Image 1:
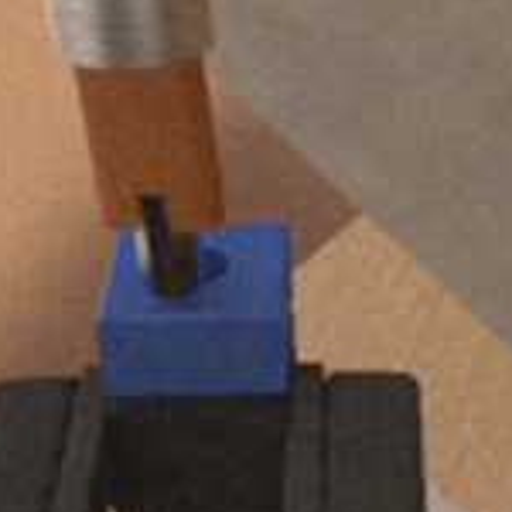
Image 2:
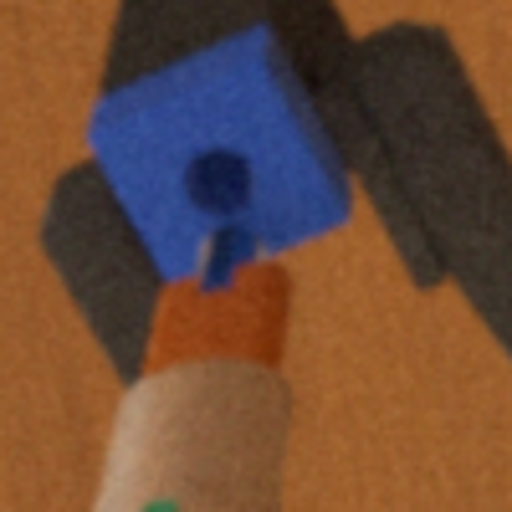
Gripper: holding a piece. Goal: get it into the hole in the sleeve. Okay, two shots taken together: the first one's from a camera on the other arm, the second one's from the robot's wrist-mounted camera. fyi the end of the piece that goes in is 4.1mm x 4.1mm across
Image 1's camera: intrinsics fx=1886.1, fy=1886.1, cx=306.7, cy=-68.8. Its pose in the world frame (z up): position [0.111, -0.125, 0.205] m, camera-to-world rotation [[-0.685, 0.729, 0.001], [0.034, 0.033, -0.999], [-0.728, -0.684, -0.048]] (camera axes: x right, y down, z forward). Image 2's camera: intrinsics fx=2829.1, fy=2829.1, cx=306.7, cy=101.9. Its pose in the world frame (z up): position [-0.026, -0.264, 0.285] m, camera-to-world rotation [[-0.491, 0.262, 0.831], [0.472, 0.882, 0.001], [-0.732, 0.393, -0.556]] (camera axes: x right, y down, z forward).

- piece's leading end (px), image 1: [175, 282]
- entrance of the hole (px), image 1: [196, 265]
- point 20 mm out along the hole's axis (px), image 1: [179, 14]
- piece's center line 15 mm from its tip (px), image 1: [143, 96]
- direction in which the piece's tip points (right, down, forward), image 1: [0.12, 0.91, 0.40]
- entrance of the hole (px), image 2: [219, 181]
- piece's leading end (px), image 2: [234, 250]
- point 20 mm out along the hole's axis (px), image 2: [201, 320]
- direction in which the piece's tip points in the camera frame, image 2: [0.07, -0.46, 0.89]
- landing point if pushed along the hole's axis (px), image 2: [235, 241]
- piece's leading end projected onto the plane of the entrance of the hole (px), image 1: [177, 299]
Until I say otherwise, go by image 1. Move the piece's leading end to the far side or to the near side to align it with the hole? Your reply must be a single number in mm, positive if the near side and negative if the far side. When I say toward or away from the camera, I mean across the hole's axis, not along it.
-4.2
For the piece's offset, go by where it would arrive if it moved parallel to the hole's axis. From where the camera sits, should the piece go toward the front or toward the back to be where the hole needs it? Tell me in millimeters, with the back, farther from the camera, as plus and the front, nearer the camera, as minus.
+4.2 mm
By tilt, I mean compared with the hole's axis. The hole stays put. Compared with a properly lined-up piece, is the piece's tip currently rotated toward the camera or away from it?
The tip is rotated 2° away from the camera.
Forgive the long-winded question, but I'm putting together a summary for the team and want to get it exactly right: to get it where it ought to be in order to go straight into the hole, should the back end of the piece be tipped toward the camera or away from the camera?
Away
